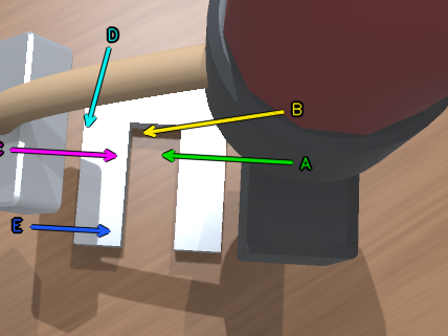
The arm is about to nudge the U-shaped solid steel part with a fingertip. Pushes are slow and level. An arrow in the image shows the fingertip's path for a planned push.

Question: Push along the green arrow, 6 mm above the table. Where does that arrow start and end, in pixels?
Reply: From (291, 162) to (164, 155)

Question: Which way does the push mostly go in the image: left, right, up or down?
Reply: left

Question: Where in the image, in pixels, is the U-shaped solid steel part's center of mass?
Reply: (154, 156)

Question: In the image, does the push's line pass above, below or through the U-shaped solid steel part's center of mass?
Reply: Through it

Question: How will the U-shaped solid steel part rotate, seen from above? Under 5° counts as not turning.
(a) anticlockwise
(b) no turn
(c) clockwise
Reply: b
